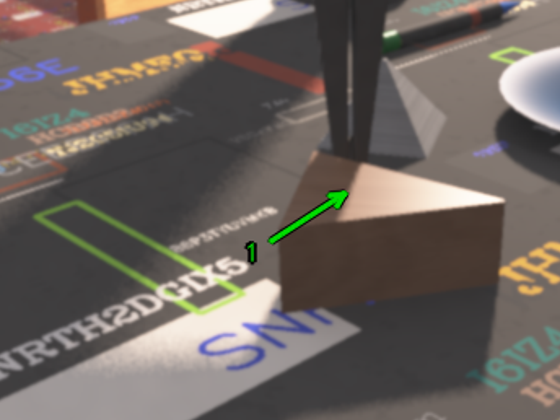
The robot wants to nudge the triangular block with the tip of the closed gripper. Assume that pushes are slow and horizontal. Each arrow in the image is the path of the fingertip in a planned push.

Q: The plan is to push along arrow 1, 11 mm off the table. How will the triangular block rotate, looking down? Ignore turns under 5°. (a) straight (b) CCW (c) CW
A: c
